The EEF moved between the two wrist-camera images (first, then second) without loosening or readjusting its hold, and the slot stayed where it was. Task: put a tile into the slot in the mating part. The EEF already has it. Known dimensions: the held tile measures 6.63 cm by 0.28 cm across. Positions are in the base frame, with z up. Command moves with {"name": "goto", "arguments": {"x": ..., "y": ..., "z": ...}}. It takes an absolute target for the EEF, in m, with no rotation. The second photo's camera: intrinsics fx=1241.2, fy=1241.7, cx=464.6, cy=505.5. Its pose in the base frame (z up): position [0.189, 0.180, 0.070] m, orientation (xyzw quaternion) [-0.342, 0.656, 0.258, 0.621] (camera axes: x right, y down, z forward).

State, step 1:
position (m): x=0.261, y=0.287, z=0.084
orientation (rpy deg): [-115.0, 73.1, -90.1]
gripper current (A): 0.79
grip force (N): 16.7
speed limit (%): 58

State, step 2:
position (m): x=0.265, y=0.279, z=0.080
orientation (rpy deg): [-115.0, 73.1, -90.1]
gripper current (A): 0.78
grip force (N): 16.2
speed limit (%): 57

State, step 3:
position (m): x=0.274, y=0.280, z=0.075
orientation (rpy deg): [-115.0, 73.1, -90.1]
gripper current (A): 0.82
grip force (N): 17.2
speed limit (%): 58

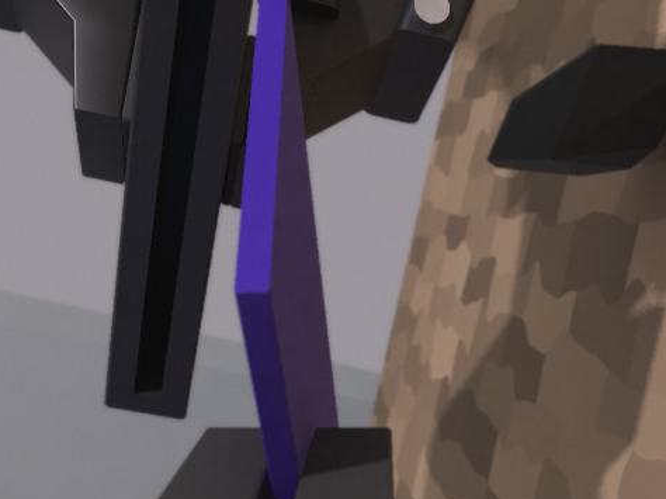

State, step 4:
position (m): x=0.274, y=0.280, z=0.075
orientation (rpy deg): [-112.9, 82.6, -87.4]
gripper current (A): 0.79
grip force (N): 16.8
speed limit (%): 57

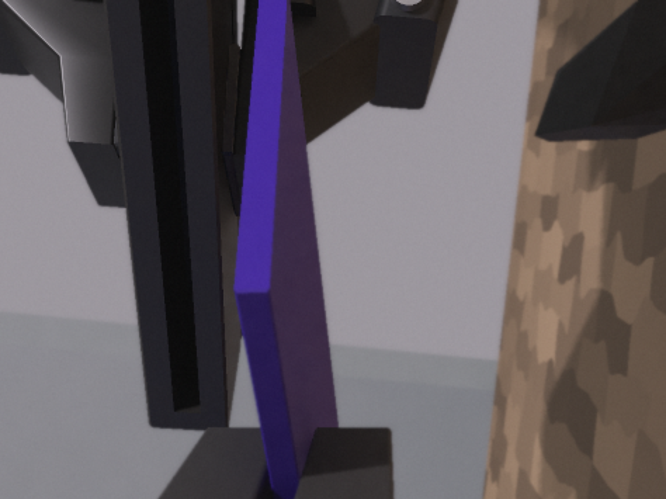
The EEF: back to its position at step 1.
{"name": "goto", "arguments": {"x": 0.261, "y": 0.287, "z": 0.084}}
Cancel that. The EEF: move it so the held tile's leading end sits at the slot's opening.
{"name": "goto", "arguments": {"x": 0.277, "y": 0.280, "z": 0.092}}
